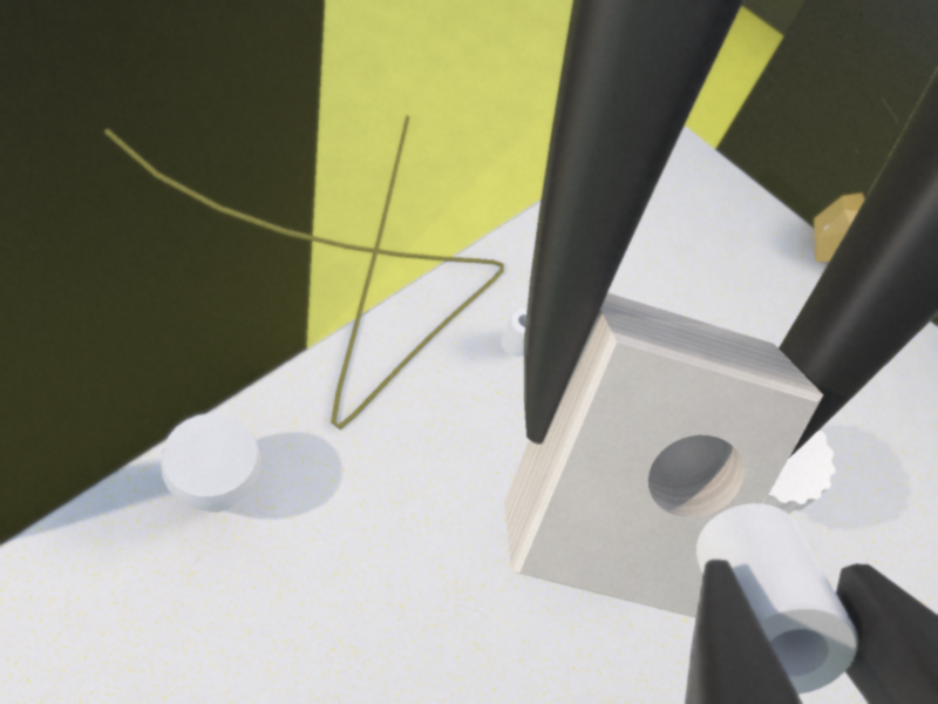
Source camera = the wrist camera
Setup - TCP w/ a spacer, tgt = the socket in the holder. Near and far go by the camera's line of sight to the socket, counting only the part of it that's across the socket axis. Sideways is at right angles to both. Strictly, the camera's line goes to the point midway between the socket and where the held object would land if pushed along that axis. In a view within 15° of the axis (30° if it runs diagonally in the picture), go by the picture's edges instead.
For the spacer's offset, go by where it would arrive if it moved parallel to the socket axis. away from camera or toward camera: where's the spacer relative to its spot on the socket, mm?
away from camera, 1.5 mm
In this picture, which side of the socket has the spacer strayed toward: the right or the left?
It has strayed toward the right.
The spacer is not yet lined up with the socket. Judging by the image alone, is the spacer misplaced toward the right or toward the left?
Toward the right
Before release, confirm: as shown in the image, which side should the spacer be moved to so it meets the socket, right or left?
Left
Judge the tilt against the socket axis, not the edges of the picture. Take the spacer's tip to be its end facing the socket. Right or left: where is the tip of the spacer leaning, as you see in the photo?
right
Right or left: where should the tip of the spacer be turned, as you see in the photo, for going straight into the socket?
left
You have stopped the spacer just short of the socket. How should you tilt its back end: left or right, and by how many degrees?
Right, 3°
